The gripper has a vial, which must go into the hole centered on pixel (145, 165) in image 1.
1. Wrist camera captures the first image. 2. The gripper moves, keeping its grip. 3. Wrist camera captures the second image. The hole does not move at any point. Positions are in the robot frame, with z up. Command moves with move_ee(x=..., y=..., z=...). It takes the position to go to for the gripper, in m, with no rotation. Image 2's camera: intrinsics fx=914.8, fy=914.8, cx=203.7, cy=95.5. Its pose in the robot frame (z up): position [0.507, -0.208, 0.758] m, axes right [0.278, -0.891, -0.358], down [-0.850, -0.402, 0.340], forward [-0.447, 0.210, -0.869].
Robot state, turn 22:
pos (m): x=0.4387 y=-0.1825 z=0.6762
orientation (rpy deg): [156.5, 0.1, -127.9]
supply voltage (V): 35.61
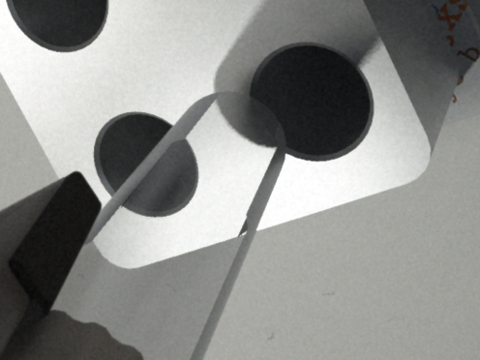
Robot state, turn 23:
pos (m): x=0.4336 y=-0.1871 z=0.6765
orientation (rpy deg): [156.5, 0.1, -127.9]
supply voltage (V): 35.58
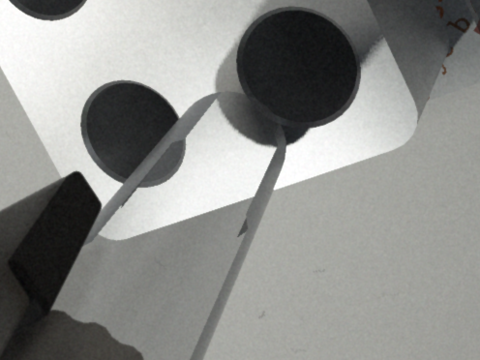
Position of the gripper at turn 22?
x=0.4387 y=-0.1825 z=0.6762
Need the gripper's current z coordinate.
0.6765 m
